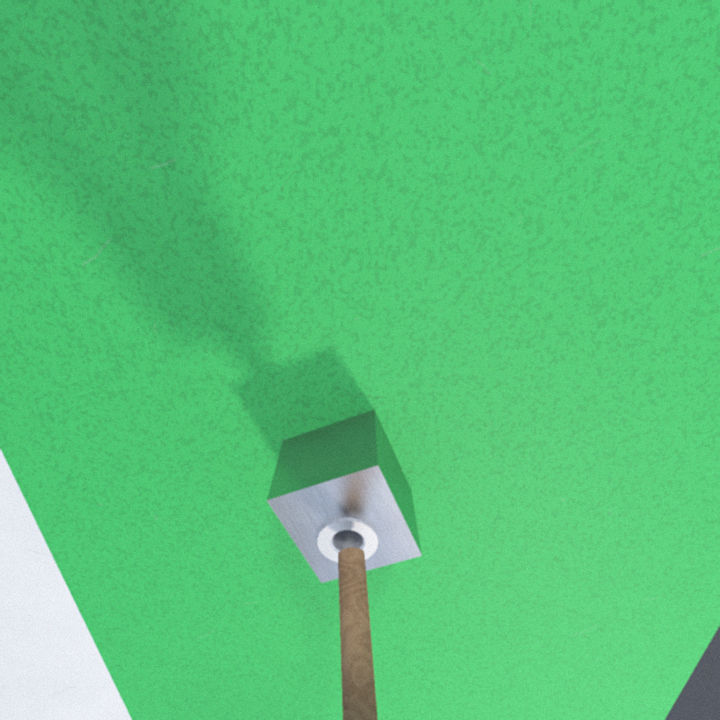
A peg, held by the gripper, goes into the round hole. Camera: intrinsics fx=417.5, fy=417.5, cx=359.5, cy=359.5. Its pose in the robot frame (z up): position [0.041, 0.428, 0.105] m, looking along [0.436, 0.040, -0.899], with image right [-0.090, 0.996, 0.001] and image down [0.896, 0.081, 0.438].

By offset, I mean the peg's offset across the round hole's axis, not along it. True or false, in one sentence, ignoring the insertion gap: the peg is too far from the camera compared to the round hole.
False, it is not too far from the camera.
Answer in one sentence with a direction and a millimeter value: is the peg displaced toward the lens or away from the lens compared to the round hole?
It is displaced 4 mm toward the lens.
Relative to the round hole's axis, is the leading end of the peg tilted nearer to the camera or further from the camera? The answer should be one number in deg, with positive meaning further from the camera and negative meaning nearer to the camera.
-14
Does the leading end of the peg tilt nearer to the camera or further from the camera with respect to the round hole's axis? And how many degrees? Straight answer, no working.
Nearer, 14°
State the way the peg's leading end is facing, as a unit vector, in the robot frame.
[-0.24, -0.09, -0.97]
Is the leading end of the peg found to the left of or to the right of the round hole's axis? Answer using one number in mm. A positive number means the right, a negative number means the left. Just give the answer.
+1
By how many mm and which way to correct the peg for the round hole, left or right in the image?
1 mm left
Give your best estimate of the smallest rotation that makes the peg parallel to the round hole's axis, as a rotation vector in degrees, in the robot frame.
[5, -14, 0]
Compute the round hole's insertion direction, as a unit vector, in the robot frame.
[0.00, 0.00, -1.00]
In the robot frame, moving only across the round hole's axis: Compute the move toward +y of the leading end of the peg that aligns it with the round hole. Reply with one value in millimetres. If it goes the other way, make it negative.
-1
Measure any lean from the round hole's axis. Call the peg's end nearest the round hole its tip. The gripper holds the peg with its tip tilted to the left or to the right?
The tip is tilted to the left.
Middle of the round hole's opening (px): [347, 542]
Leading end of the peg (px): [351, 553]
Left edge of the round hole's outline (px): [331, 542]
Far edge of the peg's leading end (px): [350, 560]
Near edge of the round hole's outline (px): [347, 531]
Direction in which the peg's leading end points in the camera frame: [-0.07, -0.64, 0.76]
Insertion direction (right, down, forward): [0.00, -0.44, 0.90]
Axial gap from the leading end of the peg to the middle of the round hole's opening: 8 mm
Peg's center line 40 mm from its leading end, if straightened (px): [348, 681]
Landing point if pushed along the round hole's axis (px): [351, 535]
